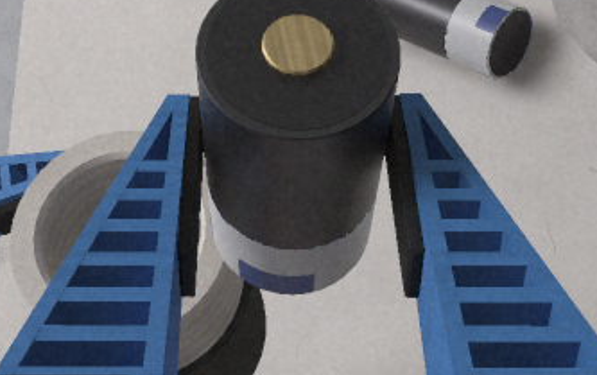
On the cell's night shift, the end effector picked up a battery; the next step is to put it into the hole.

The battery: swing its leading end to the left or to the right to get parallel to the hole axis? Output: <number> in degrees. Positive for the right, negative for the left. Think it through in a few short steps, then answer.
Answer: Leading end at (290, 219)
50 mm back along its center line: (297, 48)
If it were straight, that would be at (262, 59)
The difference has a component of 37.3 px to the right
At about 7.9 px/mm, that's 37.3 / 7.9 = 4.7 mm
Its back end leans asin(4.7 / 50) = 5° that way, so its leading end points to the left
=> 5

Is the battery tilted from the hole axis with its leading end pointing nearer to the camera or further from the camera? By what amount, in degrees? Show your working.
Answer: If it were straight, the battery would be seen about 24° from end-on
It's seen about 25° from end-on
Its back end leans 25 - 24 = 1° further from the camera, so its leading end points nearer to the camera
=> nearer, 1°

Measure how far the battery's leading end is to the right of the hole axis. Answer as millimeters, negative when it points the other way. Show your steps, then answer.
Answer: Leading end at (290, 219), hole at (119, 230)
Gap along the axis ≈ 3.0 mm
Pushed straight in, it lands at (291, 226)
Its miss has a component of 164.5 px to the right
Scale that way ≈ 6.02 px/mm
Offset = 164.5 / 6.02 = 27.3 mm
=> 27.3

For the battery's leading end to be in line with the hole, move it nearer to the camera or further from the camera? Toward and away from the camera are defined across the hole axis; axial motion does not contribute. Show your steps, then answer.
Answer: Leading end at (290, 219), hole at (119, 230)
Gap along the axis ≈ 3.0 mm
Pushed straight in, it lands at (291, 226)
Its miss has a component of 54.8 px nearer to the camera
Scale that way ≈ 5.55 px/mm
Offset = 54.8 / 5.55 = 9.9 mm
=> further

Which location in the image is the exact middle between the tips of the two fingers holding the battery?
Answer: (293, 117)

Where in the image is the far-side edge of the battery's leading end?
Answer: (264, 152)
